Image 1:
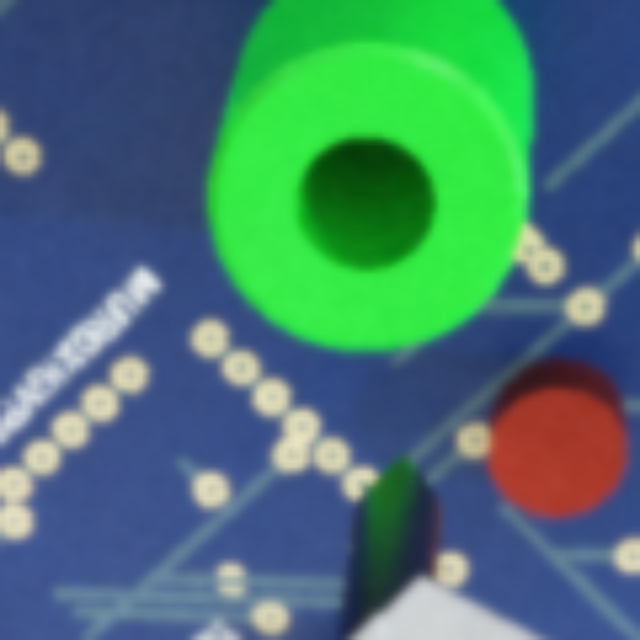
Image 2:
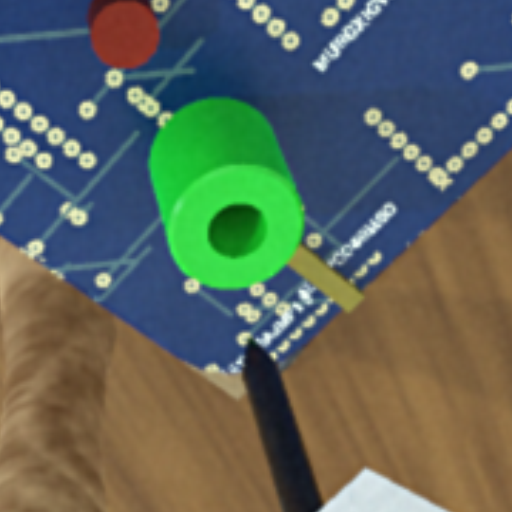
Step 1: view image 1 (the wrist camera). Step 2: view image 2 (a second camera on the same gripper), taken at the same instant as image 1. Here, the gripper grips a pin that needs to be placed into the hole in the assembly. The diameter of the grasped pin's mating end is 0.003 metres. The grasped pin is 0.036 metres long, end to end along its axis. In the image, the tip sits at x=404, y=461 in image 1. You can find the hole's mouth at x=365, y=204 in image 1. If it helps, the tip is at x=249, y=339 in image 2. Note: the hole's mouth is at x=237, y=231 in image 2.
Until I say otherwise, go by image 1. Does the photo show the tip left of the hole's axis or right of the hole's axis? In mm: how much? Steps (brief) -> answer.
Tip at x=404, y=461, hole at x=365, y=204
Gap along the axis ≈ 19.7 mm
Pushed straight in, it lands at x=427, y=259
Its miss has a component of 69.0 px right
Scale that way ≈ 25.78 px/mm
Offset = 69.0 / 25.78 = 2.7 mm
=> 2.7 mm right
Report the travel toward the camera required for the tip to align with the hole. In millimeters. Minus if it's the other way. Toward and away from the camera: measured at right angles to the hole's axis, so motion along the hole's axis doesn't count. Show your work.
Image 1: tip at x=404, y=461, hole at x=365, y=204
Image 2: tip at x=249, y=339, hole at x=237, y=231
Let g be the gap along the axis, d the offset away from image 1's camera, and s the offset to the right in image 1
s ≈ 2.7 mm
In image 1 it looks 8.3 mm out along the axis: 0.33 g + 0.94 d - 0.03 s = 8.3
In image 2 it looks 8.0 mm out along the axis: 0.53 g - 0.79 d - 0.32 s = 8.0
Solving: g = 19.7 mm, d = 2.0 mm
=> 2.0
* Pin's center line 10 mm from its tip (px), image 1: x=390, y=588
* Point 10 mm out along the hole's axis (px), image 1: x=350, y=296
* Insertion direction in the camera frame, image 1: [0.14, -0.52, 0.84]
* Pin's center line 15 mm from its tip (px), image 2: x=287, y=458
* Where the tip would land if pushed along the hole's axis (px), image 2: x=209, y=211
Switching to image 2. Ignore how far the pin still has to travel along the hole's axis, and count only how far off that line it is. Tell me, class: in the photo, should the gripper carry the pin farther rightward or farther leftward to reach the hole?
It should carry it farther rightward.
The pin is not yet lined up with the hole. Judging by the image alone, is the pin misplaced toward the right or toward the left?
Toward the left
